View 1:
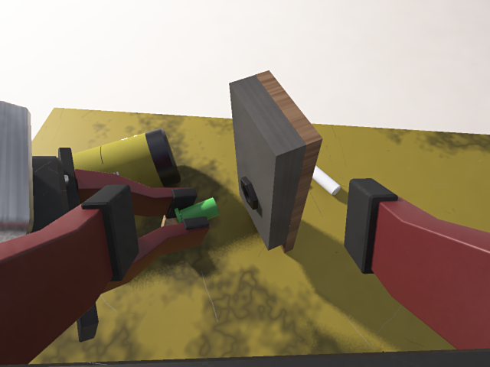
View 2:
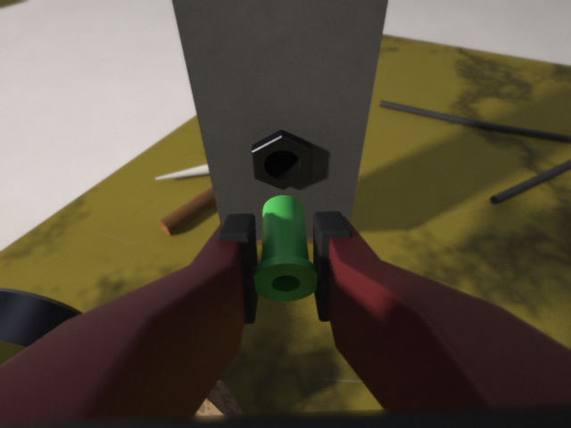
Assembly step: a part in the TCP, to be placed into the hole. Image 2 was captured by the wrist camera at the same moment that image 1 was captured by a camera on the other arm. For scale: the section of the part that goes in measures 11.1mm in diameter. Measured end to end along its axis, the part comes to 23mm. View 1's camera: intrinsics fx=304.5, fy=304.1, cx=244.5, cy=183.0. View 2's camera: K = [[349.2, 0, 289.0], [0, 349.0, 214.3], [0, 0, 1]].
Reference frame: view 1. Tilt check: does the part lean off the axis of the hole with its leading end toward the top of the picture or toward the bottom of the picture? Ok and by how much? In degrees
0 degrees
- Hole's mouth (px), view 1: x=246, y=194
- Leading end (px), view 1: x=216, y=206
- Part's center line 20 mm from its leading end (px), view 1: x=184, y=219
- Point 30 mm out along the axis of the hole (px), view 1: x=200, y=212
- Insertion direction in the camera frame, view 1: [0.91, -0.36, 0.20]
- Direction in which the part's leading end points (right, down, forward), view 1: [0.91, -0.36, 0.20]
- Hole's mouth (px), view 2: x=282, y=165
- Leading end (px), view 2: x=283, y=210
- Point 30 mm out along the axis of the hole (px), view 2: x=284, y=239
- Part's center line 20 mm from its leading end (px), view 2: x=285, y=272
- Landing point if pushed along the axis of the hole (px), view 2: x=282, y=165
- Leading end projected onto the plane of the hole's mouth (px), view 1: x=246, y=194
